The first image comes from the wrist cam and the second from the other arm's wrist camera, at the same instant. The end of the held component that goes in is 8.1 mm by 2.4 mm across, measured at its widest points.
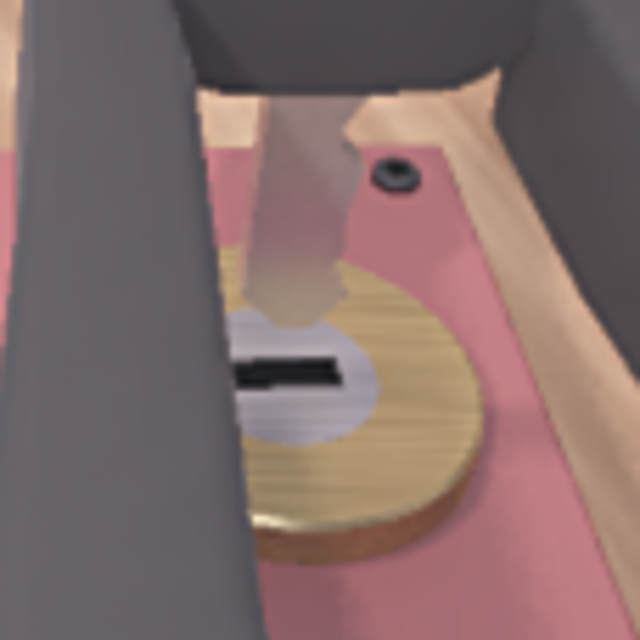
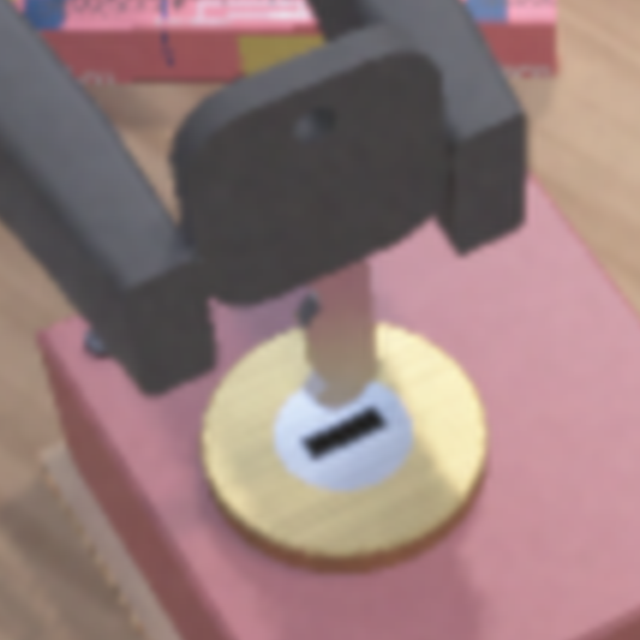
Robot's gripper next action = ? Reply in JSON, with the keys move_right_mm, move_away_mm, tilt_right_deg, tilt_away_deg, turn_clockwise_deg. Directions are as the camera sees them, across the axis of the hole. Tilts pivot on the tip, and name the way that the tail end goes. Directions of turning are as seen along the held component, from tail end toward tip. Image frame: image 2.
{"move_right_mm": 0.0, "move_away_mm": -0.1, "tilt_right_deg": 0, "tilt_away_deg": 0, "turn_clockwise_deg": 0}
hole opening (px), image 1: (280, 373)
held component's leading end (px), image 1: (289, 315)
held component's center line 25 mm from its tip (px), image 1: (333, 36)
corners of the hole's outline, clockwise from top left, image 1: (216, 359), (335, 357), (345, 389), (224, 390)
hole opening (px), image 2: (344, 433)
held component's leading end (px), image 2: (340, 398)
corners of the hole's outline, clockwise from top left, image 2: (298, 439), (374, 404), (390, 426), (313, 462)
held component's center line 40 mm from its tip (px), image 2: (308, 123)
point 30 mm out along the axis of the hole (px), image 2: (321, 243)
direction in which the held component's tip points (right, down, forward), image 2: [-0.05, 0.46, 0.88]
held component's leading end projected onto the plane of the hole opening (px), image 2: (344, 432)
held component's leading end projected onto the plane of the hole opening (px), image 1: (280, 374)
